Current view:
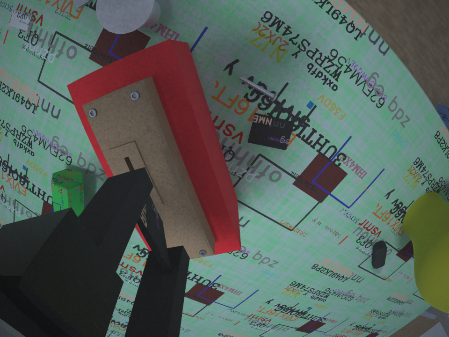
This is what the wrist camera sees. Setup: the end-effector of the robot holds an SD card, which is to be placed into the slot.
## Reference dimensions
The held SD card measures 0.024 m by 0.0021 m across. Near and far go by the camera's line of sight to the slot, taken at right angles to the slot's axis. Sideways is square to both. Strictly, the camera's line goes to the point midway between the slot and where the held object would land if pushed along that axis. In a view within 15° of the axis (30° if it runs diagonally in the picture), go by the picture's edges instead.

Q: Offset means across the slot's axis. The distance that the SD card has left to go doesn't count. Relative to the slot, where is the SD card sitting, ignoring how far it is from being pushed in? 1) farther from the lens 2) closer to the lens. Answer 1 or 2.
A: 2
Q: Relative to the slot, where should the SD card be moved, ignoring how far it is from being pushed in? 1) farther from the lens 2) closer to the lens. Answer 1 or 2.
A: 1
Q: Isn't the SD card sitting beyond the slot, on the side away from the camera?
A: No
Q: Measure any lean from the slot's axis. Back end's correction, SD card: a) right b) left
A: b
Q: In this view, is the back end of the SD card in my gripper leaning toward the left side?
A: No
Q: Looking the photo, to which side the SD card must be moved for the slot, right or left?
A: Left
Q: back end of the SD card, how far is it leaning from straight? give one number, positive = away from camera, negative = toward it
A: -16°
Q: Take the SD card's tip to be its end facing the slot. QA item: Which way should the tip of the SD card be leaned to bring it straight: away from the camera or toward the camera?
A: The tip should be leaned 16° toward the camera.
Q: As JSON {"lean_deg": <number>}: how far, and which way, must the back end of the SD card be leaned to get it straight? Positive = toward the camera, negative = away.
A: {"lean_deg": -16}
